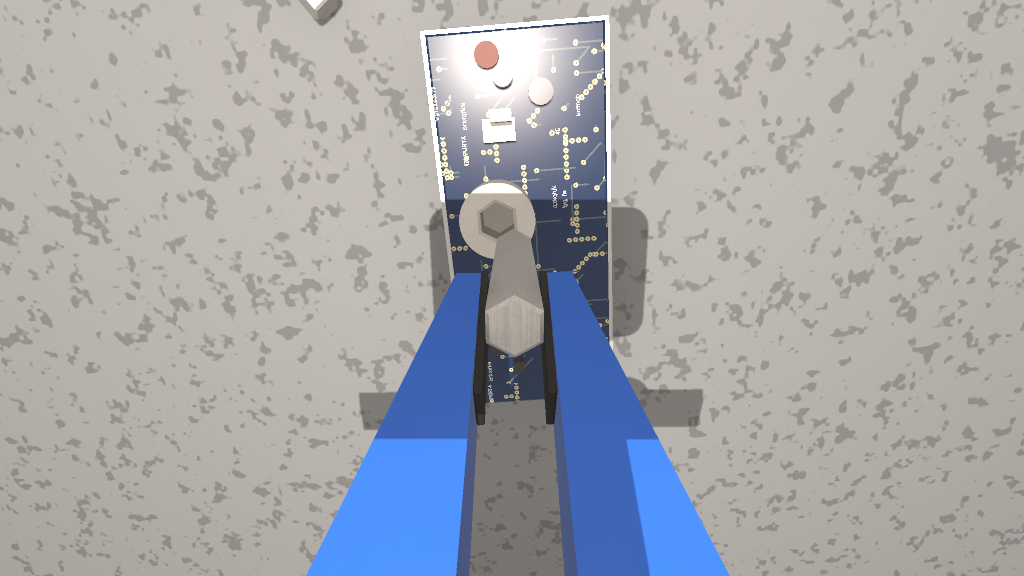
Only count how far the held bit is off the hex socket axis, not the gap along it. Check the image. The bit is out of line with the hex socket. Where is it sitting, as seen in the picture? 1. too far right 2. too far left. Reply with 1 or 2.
1

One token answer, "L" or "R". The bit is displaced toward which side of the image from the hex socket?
R

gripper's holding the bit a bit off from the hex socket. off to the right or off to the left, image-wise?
to the right

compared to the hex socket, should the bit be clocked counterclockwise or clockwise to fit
counterclockwise

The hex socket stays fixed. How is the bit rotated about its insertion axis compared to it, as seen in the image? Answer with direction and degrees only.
clockwise 4 degrees

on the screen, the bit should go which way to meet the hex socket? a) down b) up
b
